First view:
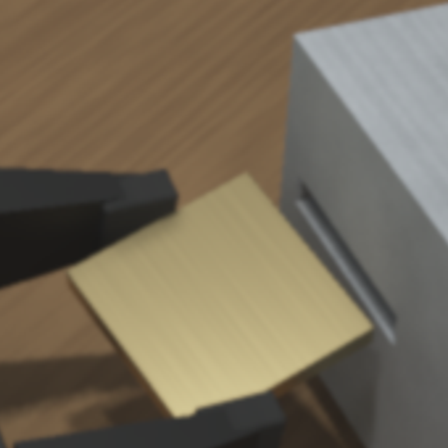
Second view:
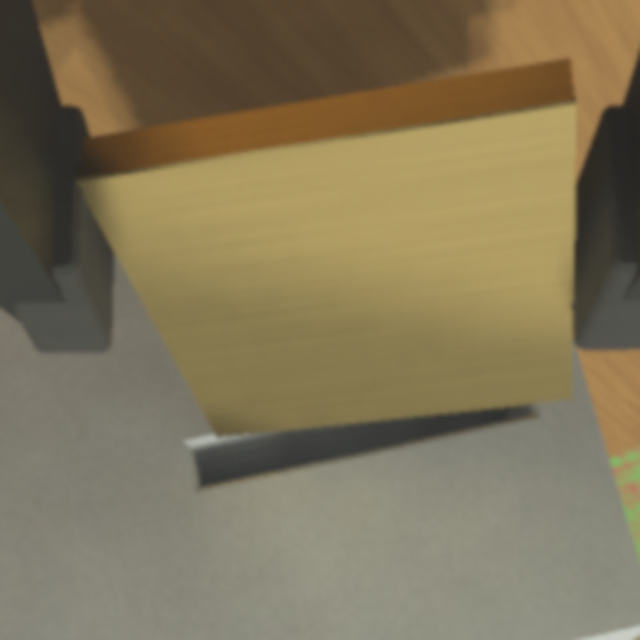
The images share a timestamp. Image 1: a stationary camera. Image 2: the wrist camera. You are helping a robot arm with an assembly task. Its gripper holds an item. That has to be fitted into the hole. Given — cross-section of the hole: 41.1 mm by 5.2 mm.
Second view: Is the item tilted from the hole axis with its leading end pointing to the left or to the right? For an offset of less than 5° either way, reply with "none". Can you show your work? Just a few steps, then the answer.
Leading end at [388, 402]
30 mm back along its center line: [337, 206]
If it were straight, that would be at [409, 256]
The difference has a component of 77.3 px to the left
At about 11.4 px/mm, that's 77.3 / 11.4 = 6.8 mm
Its back end leans asin(6.8 / 30) = 13° that way, so its leading end points to the right
So: Right
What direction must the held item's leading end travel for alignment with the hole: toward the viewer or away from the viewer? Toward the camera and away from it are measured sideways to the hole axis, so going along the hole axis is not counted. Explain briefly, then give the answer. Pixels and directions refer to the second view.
The second view: leading end at [388, 402], hole at [363, 429]
The first view: leading end at [309, 254], hole at [344, 256]
Let g be the gap along the axis, d the offset away from the second view's camera, and s the offset to the right in the second view
s ≈ 2.6 mm
In the second view it looks 3.3 mm out along the axis: 0.39 g + 0.92 d - 0.02 s = 3.3
In the first view it looks 6.1 mm out along the axis: 0.93 g + 0.33 d + 0.17 s = 6.1
Solving: g = 5.6 mm, d = 1.3 mm
So: Toward
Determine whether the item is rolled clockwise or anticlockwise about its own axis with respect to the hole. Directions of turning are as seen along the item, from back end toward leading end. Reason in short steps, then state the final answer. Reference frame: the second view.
Across its leading end, its midline runs from [218, 421] to [570, 381]
Matched to the hole, that would run from [220, 452] to [562, 349]
So it's rolled about 12° clockwise
So: Clockwise
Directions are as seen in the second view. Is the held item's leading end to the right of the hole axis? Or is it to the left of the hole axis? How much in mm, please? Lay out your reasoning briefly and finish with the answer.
Leading end at [388, 402], hole at [363, 429]
Gap along the axis ≈ 5.6 mm
Pushed straight in, it lands at [386, 421]
Its miss has a component of 21.8 px to the right
Scale that way ≈ 8.34 px/mm
Offset = 21.8 / 8.34 = 2.6 mm
So: 2.6 mm right
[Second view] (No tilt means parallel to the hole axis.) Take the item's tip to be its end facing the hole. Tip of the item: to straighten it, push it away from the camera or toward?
Away
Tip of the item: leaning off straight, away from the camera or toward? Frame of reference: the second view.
Toward
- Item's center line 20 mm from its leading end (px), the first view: [217, 307]
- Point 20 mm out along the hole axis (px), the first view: [243, 280]
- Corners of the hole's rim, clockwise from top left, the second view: [190, 445], [522, 373], [534, 412], [199, 485]
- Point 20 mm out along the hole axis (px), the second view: [370, 350]
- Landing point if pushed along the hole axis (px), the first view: [337, 248]
